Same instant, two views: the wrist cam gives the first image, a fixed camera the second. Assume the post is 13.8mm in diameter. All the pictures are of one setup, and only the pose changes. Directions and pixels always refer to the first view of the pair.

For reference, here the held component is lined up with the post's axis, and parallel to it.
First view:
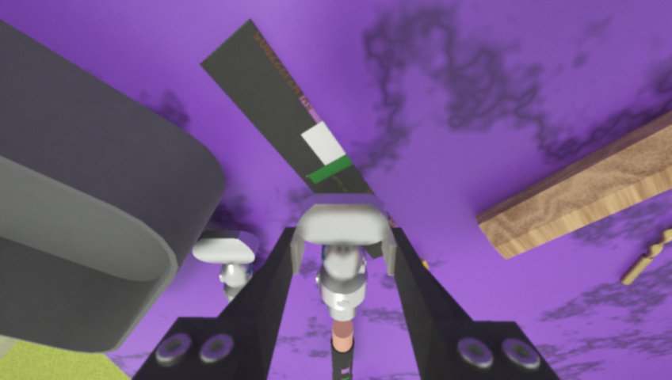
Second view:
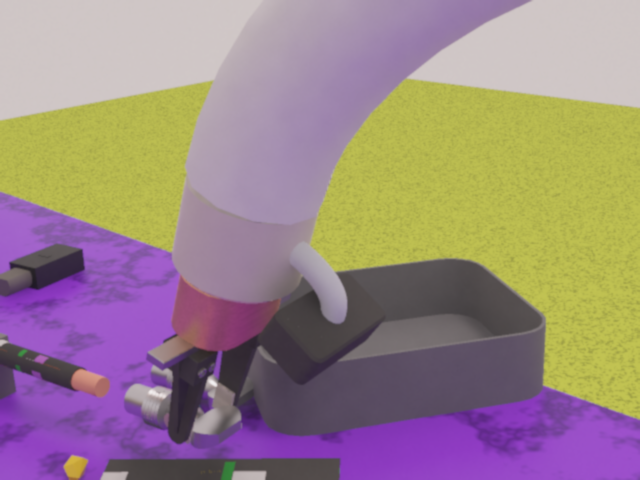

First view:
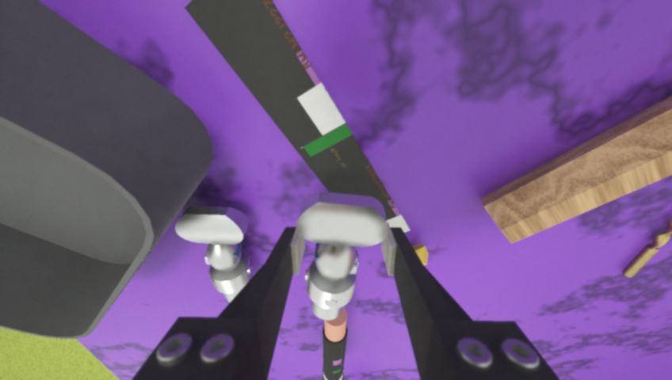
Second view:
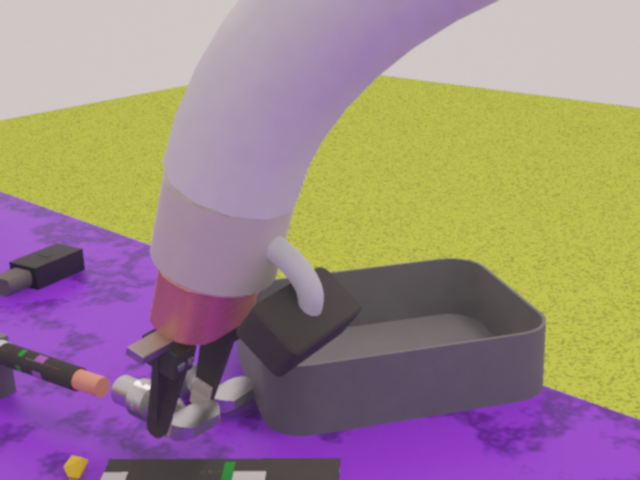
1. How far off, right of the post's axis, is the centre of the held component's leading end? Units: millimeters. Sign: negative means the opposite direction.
-5
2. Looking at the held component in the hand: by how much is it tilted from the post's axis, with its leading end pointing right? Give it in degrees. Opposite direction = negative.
-5.1
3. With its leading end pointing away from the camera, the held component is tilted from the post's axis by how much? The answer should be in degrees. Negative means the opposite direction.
+0.3
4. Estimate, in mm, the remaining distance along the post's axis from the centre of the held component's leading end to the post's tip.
13 mm

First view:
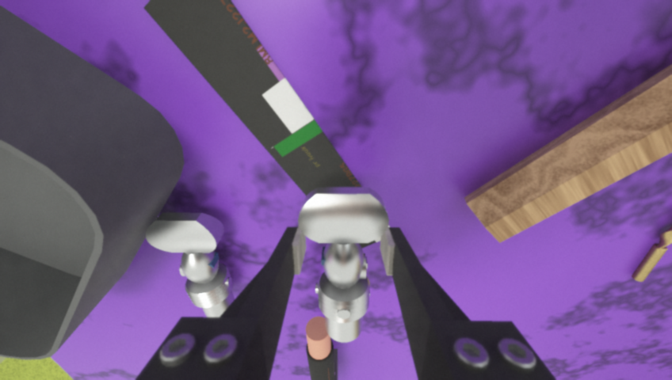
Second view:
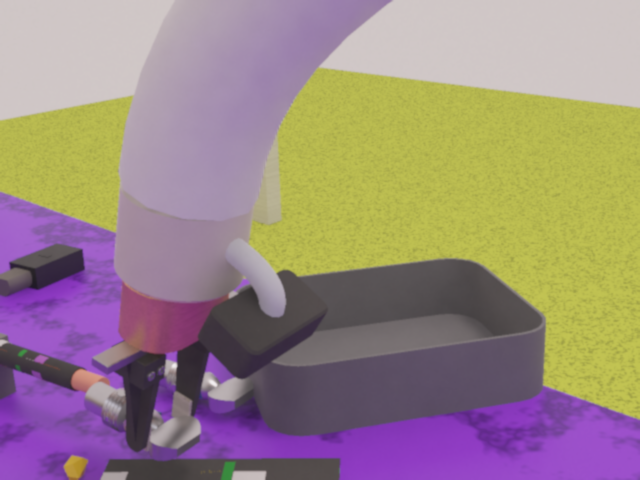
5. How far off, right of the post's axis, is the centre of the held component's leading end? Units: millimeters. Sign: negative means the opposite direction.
+14
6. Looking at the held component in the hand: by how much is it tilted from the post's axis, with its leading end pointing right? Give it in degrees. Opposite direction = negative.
-0.4
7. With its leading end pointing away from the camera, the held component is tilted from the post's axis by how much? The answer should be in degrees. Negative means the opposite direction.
-8.3
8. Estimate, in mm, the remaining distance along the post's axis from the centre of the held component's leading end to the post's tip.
9 mm

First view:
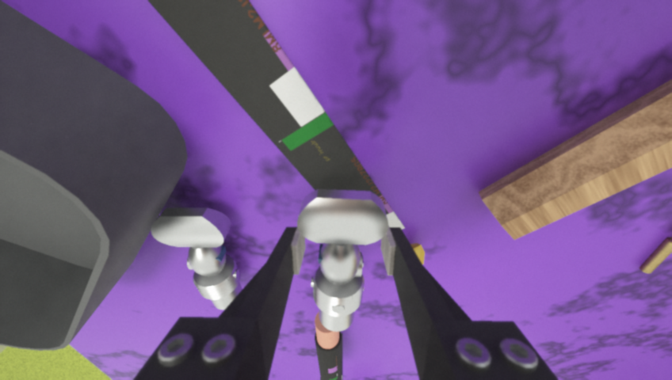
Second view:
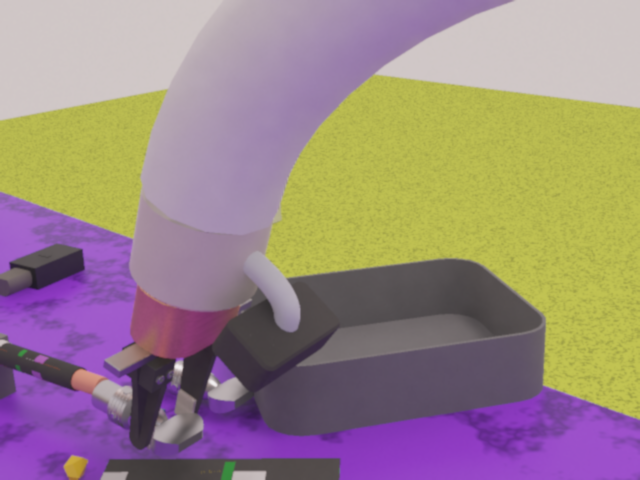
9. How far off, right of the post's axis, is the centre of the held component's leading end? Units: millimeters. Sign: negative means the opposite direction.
+6
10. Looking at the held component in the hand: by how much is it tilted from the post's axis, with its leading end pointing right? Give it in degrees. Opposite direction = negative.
-3.3
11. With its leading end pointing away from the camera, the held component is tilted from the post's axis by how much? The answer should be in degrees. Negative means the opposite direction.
-6.0
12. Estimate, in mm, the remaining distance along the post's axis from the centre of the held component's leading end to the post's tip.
6 mm

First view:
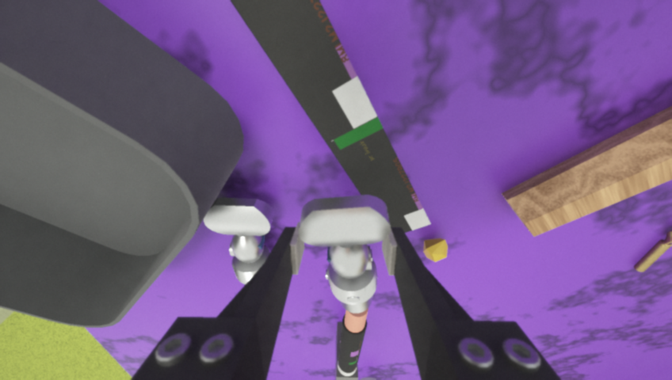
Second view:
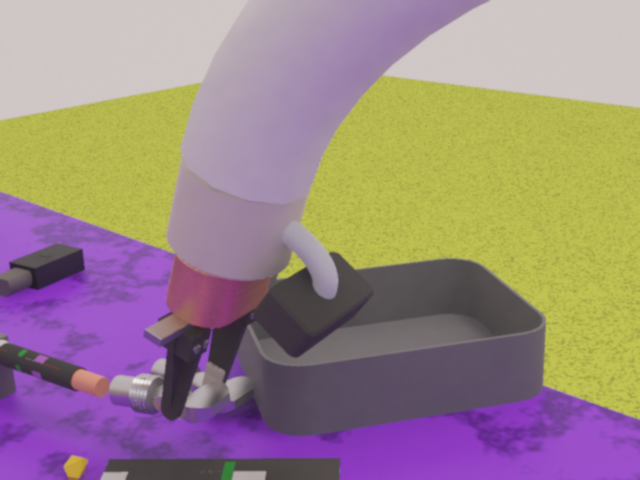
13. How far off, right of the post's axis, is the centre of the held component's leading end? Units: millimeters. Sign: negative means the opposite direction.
-2
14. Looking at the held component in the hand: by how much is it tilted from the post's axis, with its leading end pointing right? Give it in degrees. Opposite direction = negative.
+7.9
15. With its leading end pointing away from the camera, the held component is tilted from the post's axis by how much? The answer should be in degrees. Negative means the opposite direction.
+6.1
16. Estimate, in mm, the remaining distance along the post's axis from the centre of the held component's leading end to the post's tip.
12 mm
